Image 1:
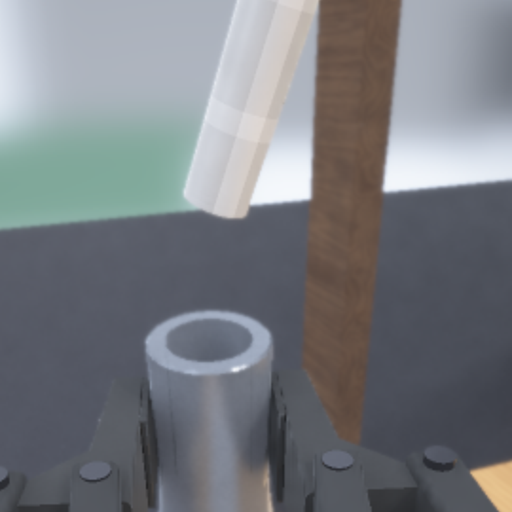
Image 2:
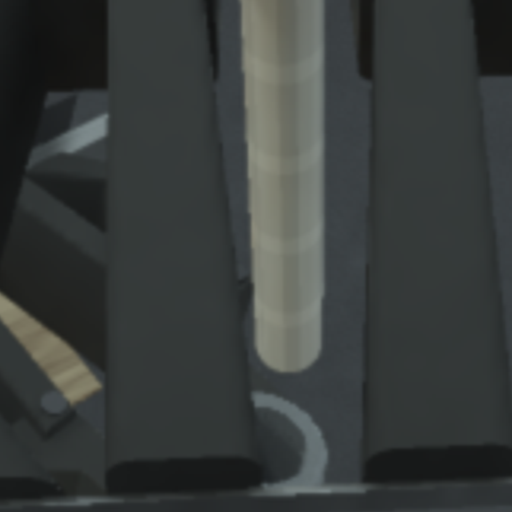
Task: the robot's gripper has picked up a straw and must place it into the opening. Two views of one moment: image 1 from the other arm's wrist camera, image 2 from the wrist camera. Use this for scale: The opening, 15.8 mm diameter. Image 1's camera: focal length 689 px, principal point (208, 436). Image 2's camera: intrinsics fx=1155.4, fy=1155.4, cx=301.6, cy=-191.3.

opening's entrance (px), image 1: (208, 339)
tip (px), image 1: (215, 203)
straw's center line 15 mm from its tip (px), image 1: (245, 106)
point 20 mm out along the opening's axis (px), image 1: (204, 230)
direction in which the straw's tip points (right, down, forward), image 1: [-0.29, 0.77, 0.57]
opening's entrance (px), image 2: (262, 443)
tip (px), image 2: (289, 341)
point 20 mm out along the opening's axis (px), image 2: (284, 349)
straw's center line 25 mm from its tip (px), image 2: (287, 241)
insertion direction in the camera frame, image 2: [-0.20, 0.94, 0.29]
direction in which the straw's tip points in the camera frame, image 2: [0.01, 0.85, 0.53]
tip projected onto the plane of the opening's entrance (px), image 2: (261, 455)
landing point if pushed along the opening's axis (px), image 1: (218, 334)
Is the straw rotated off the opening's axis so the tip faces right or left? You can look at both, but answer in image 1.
left
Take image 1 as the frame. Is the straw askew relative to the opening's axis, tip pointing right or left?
left
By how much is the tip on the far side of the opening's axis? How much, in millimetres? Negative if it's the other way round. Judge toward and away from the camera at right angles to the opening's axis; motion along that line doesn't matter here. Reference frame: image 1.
1.5
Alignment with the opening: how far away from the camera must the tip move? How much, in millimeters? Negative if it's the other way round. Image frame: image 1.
-1.5
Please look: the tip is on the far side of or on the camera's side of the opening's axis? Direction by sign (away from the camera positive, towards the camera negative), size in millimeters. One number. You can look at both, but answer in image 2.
-2.3
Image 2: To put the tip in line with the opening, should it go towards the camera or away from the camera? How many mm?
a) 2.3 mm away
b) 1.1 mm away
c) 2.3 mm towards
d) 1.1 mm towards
a
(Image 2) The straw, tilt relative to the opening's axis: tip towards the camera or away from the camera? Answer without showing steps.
away
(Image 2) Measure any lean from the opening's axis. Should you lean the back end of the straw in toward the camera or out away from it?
away
